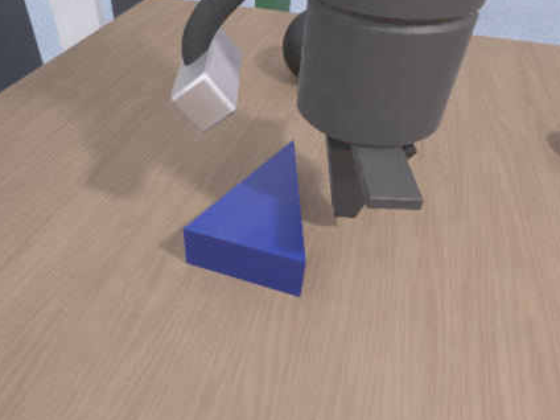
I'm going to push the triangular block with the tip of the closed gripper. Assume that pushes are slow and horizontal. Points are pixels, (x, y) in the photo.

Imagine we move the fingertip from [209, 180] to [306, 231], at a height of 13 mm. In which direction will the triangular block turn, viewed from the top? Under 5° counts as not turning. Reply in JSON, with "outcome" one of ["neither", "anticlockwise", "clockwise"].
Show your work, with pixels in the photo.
In the photo, it goes mostly right.
The center of mass is at [261, 220].
The push's line passes above the center of mass.
Pushing right, above the center of mass, turns it clockwise.
Answer: {"outcome": "clockwise"}
